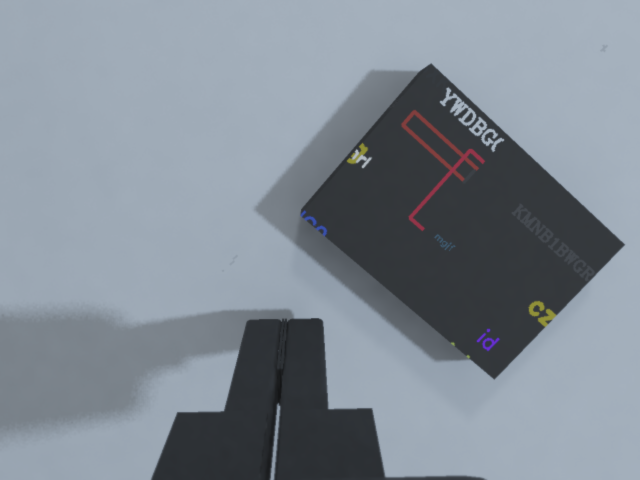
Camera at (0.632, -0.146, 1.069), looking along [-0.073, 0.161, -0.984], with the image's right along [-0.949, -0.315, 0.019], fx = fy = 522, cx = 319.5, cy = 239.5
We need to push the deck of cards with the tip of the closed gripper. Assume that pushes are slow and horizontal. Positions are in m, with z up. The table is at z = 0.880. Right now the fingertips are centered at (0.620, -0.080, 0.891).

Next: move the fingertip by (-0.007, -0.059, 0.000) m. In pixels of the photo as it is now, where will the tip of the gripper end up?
(356, 183)

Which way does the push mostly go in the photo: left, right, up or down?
up

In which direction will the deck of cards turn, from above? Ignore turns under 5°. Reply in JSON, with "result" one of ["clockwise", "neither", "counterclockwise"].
{"result": "clockwise"}

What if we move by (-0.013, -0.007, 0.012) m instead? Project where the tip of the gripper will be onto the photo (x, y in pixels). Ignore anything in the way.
(326, 340)

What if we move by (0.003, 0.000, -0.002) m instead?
(277, 330)

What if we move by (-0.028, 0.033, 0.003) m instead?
(329, 441)

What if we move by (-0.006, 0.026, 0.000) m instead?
(279, 403)

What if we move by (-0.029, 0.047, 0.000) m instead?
(320, 469)
